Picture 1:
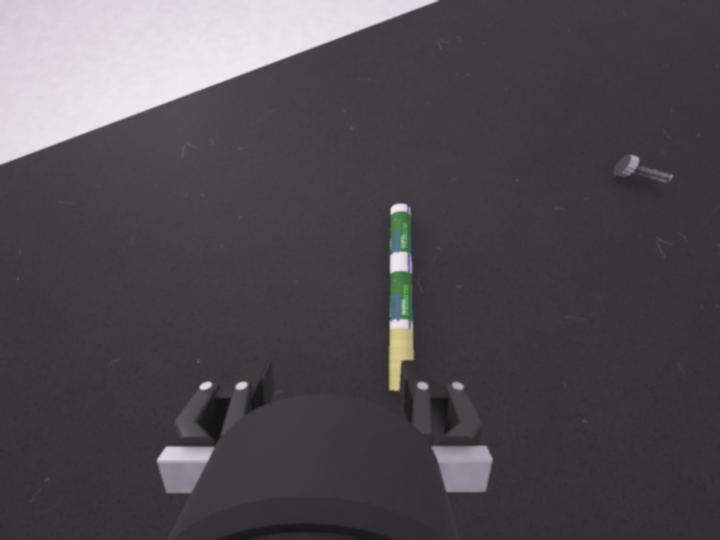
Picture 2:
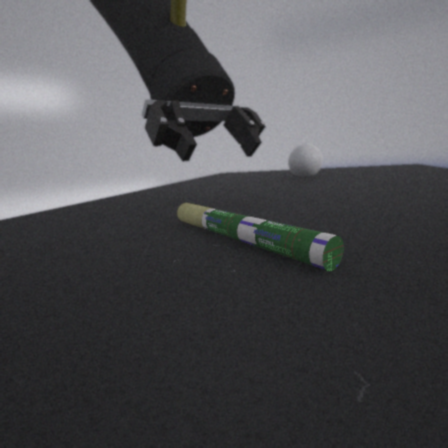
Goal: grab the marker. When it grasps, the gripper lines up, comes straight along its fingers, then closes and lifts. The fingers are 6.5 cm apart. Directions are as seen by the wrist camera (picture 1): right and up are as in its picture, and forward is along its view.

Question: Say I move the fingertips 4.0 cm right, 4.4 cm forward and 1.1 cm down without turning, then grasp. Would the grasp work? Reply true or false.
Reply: true
